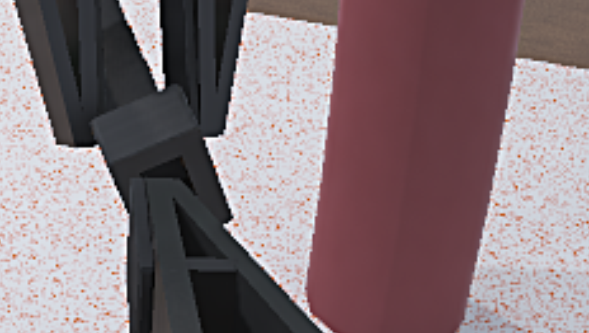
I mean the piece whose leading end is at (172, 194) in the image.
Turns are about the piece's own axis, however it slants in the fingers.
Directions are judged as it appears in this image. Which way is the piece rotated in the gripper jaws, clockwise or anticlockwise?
anticlockwise
